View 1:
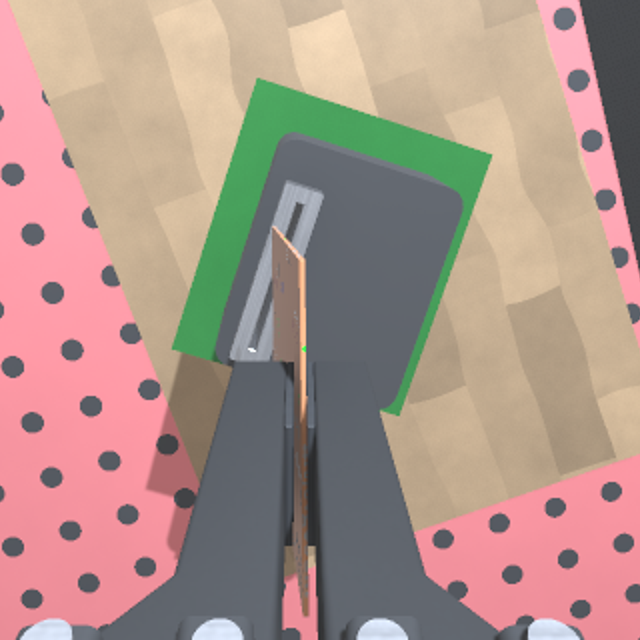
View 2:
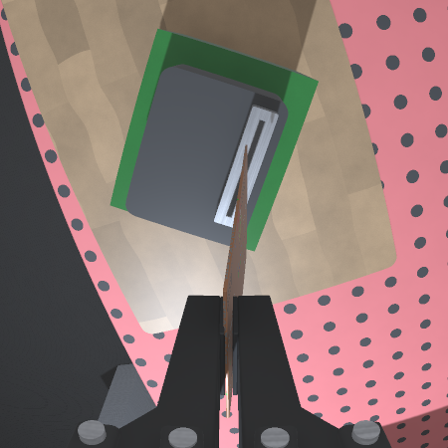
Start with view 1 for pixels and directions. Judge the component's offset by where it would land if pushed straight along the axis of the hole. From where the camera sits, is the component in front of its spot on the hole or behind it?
in front
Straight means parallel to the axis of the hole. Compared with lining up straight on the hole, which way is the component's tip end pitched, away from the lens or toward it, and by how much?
Away from the lens, 8.9°
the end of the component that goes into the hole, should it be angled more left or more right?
right
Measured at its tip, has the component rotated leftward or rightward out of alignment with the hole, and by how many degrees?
Leftward, 3.2°
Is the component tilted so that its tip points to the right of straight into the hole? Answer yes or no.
no
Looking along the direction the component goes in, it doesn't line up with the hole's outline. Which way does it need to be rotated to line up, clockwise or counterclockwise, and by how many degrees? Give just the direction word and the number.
clockwise 18.1
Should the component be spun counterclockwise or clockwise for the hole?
Clockwise
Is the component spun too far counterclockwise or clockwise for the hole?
Counterclockwise
